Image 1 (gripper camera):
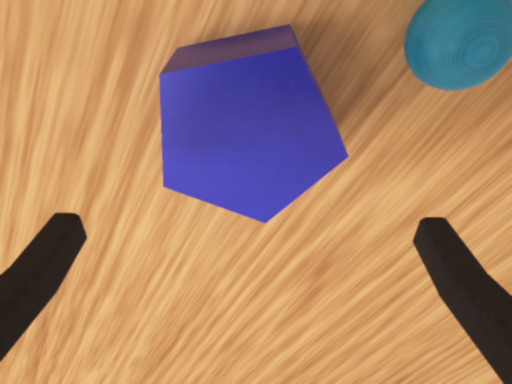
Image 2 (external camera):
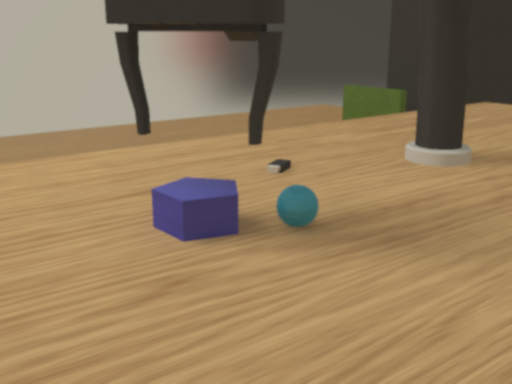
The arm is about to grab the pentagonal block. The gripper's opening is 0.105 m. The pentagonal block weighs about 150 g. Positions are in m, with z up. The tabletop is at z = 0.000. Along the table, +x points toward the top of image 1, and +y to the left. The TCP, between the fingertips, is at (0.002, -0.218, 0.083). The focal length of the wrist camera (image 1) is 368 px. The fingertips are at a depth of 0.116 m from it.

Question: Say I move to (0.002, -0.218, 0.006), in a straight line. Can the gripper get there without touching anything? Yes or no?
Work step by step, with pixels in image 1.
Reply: Path of the gripper's tip: (249, 229) to (253, 122)
Height above the table: 0.083 m to 0.006 m
Nothing is in the way.
Answer: Yes

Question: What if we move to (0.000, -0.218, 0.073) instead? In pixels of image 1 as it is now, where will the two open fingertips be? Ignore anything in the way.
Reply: (97, 210) and (403, 214)

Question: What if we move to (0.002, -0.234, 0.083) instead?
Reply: (134, 227) and (466, 231)

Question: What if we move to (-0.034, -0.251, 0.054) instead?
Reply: (207, 245) and (447, 248)

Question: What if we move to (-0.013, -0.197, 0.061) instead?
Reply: (65, 218) and (333, 221)
